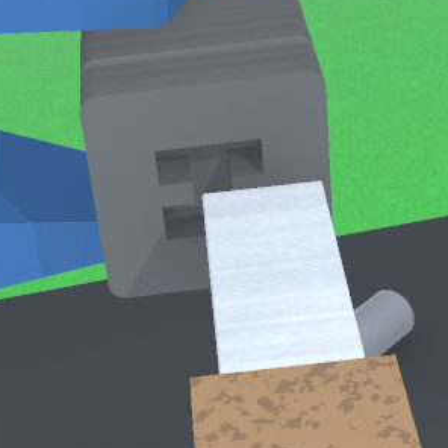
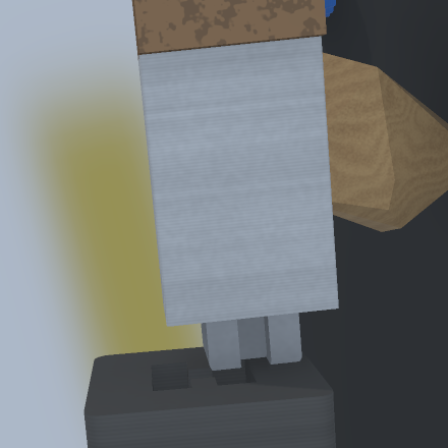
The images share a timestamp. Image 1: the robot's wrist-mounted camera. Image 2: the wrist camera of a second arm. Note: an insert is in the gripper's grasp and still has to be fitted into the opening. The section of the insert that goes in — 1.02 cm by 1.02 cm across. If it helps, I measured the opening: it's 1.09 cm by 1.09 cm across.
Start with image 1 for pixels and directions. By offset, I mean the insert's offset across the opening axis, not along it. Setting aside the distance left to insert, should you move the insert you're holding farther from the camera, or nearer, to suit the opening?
Nearer

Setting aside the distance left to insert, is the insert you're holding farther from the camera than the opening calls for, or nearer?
Farther

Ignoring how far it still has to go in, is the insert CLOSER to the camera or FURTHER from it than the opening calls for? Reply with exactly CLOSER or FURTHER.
FURTHER

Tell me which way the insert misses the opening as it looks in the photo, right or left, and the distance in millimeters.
Right, 5 millimeters

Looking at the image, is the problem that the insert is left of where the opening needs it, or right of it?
It's right of it.
